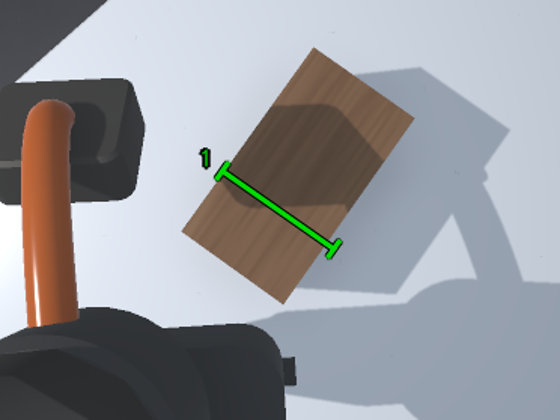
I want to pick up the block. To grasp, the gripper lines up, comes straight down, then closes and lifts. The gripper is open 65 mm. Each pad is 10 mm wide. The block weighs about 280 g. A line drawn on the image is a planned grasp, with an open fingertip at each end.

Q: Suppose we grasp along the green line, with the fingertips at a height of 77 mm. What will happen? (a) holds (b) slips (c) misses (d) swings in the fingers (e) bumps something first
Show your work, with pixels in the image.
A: Open fingertips: [222, 171] and [333, 248]
Way in: clear.
Between the pads: nothing. They close 9 mm short of it.
Answer: c
